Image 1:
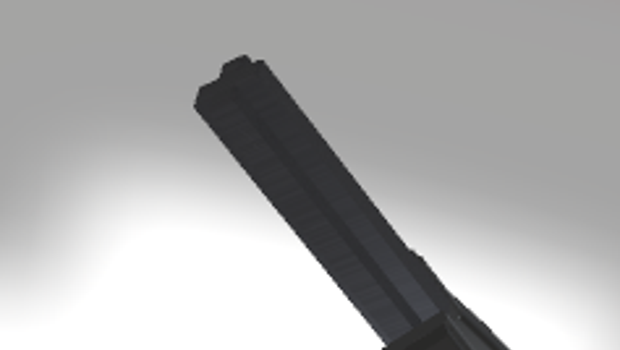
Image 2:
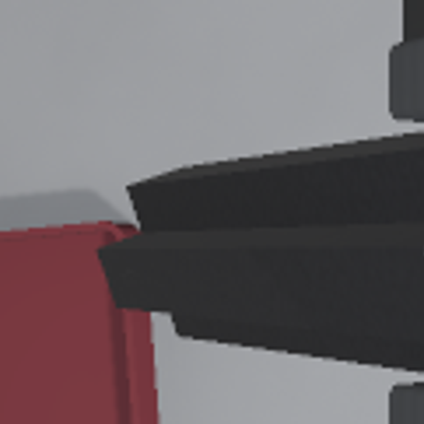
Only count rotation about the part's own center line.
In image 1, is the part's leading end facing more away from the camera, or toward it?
toward
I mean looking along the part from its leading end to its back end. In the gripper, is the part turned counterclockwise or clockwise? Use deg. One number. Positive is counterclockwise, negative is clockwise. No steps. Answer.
-19
